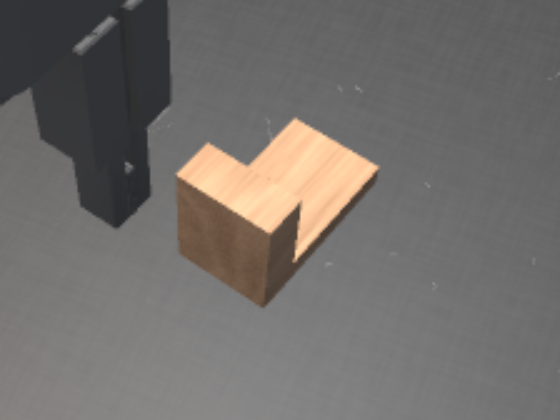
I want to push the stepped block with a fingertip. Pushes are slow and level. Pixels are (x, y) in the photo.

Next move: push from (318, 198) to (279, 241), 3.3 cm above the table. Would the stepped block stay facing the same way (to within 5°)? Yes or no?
No
